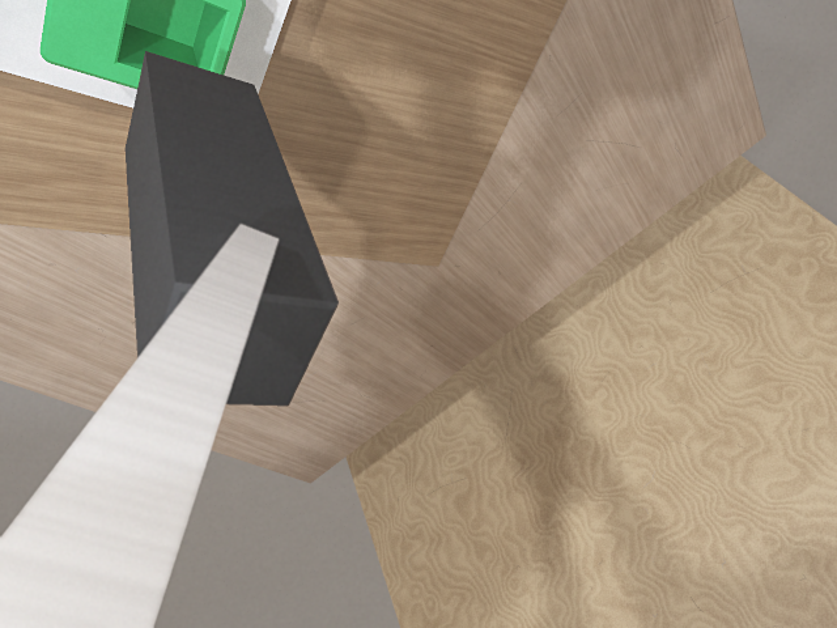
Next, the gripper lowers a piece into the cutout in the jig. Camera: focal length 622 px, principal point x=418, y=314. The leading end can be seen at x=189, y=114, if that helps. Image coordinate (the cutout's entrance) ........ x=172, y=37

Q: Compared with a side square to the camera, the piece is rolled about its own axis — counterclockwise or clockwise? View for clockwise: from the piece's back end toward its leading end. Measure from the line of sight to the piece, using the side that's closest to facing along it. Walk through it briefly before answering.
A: Across its leading end, its midline runs from x=138, y=101 to x=236, y=127
Square to the camera, that would run from x=139, y=120 to x=237, y=109
So it's rolled about 24° clockwise
Answer: clockwise

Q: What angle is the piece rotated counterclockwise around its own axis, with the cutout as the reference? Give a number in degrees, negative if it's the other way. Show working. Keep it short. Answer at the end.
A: Across its leading end, its midline runs from x=138, y=101 to x=236, y=127
Matched to the cutout, that would run from x=138, y=100 to x=235, y=128
So it's rolled about 1° counterclockwise
Answer: 1

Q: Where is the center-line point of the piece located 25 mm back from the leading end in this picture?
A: x=196, y=150

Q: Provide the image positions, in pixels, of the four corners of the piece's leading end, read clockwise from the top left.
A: x=148, y=54, x=249, y=85, x=224, y=166, x=129, y=144

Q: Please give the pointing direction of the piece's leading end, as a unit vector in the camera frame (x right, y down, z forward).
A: [-0.34, -0.67, 0.66]

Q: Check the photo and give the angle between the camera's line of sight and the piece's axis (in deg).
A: 26°

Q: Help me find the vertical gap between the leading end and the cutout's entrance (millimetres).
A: 68.3 mm

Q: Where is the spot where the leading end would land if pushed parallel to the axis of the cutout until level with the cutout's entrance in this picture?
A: x=173, y=40
